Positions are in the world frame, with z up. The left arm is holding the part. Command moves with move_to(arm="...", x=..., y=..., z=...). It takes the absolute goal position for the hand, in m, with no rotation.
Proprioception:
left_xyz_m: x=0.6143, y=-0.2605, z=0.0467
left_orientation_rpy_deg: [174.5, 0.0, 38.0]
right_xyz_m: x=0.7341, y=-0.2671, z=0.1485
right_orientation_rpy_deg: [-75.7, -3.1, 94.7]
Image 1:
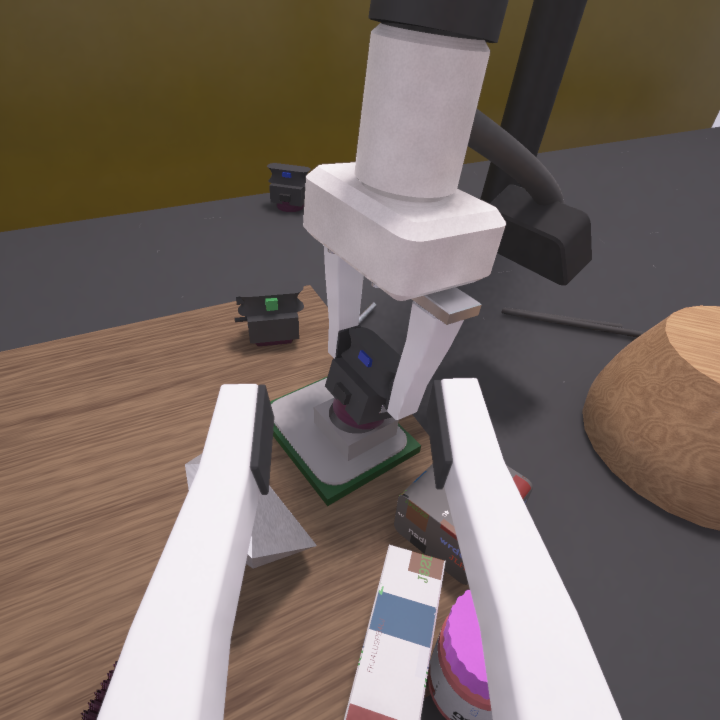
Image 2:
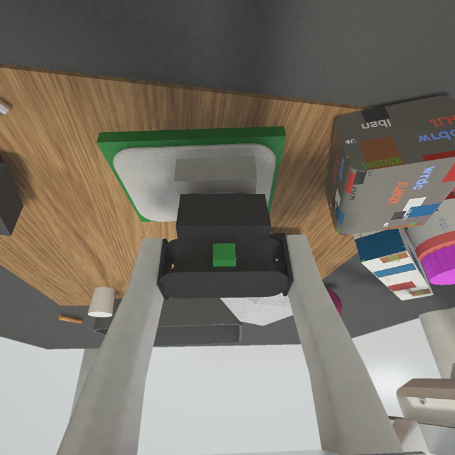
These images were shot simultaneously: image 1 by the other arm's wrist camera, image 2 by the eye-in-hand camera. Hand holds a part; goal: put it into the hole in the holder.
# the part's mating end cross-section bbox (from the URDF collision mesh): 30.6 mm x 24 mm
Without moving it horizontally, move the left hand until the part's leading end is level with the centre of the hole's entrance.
move_to(arm="left", x=0.6143, y=-0.2605, z=0.0443)
